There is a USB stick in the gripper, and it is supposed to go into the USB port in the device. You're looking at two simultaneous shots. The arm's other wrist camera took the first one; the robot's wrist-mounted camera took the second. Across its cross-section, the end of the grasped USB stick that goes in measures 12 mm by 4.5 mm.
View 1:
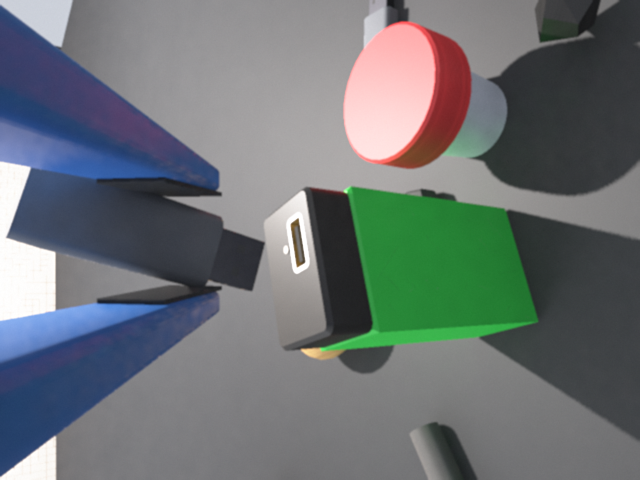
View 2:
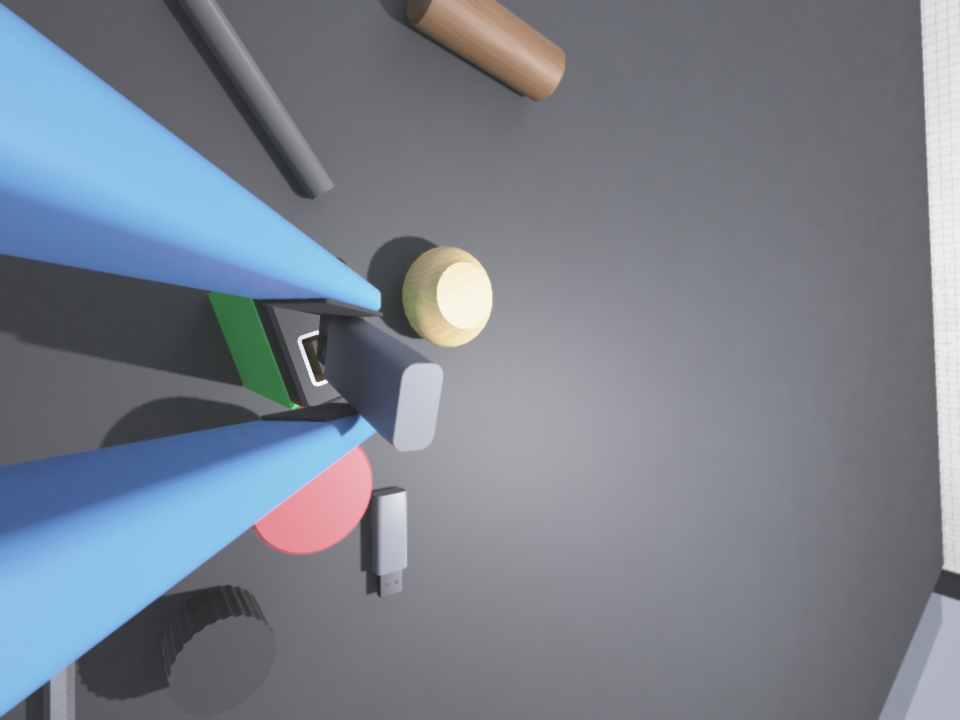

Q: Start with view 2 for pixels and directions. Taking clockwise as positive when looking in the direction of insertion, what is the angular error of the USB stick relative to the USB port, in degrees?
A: 20°
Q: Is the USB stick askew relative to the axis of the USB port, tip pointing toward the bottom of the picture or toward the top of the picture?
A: Up
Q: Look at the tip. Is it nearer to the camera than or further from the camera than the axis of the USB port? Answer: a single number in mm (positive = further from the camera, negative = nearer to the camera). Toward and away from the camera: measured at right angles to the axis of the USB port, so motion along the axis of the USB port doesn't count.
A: -2
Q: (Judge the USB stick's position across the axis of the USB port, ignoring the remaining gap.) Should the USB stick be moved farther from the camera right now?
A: Yes
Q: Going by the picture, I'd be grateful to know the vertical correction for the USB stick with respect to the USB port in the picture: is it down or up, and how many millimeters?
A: Down, 6 mm
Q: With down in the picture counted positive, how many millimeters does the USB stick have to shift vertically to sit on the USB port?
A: 6 mm
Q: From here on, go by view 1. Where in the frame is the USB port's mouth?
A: (297, 242)
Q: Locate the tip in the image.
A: (255, 266)
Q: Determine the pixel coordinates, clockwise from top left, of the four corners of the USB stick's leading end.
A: (256, 242), (266, 242), (253, 291), (244, 290)
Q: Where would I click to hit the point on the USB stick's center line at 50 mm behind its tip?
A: (20, 196)
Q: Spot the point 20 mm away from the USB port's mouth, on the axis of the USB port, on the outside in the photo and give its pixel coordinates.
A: (225, 238)
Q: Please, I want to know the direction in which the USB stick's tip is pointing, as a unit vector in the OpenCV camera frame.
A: [0.78, 0.28, 0.56]
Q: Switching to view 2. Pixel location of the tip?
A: (326, 336)
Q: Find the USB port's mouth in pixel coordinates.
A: (317, 358)
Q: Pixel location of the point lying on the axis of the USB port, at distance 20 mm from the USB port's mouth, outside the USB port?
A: (344, 362)
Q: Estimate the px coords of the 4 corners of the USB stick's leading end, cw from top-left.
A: (320, 312), (338, 313), (333, 359), (315, 359)
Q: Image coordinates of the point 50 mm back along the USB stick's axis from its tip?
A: (417, 407)
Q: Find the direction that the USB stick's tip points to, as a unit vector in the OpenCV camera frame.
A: [-0.56, -0.28, 0.78]
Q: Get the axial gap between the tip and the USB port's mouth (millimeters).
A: 13 mm
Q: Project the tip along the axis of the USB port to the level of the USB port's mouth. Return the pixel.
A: (310, 335)
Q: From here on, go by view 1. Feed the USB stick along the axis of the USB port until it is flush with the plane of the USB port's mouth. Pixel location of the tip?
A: (300, 267)
